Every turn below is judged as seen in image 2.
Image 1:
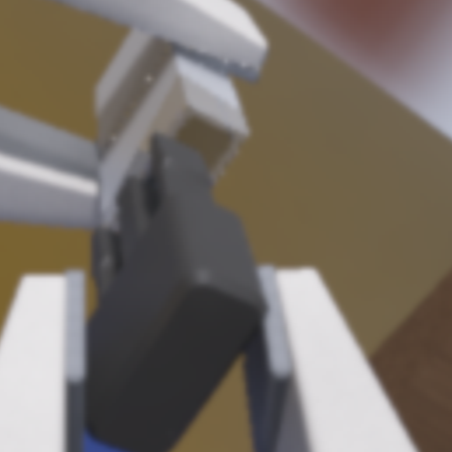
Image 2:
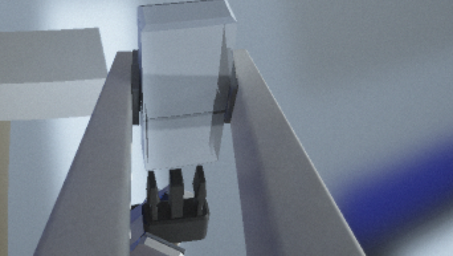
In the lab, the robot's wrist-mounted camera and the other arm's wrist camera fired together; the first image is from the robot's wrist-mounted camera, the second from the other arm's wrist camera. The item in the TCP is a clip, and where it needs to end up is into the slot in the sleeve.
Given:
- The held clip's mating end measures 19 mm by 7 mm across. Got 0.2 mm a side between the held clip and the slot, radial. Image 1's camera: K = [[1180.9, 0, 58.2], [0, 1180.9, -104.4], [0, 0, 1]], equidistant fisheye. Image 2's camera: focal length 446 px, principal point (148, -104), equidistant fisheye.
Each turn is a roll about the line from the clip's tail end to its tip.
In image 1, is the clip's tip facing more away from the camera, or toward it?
away
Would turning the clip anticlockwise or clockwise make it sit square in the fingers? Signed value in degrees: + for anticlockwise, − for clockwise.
-29
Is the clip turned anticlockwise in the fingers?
yes
